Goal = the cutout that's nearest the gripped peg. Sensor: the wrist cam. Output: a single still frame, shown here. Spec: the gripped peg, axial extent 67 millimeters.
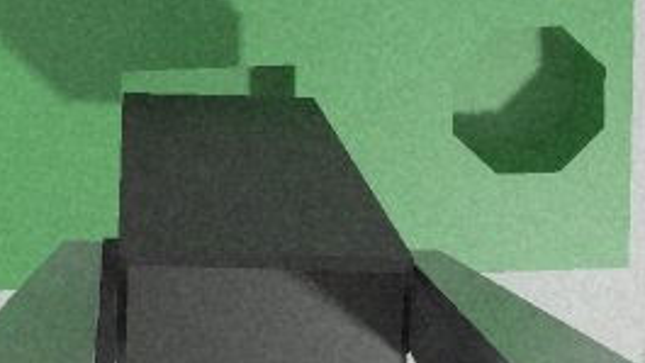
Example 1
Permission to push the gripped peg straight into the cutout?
No. Turn the gripped peg 4° counterclockwise, as seen from its back end. Then slide it straight in.
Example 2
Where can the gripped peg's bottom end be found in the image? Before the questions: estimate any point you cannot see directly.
[215, 141]
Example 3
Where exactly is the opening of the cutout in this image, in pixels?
[208, 114]
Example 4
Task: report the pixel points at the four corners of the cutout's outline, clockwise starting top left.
[119, 72], [295, 64], [297, 155], [123, 162]
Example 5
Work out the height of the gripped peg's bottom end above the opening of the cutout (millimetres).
16.8 mm
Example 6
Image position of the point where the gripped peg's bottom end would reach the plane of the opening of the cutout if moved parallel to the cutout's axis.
[208, 113]
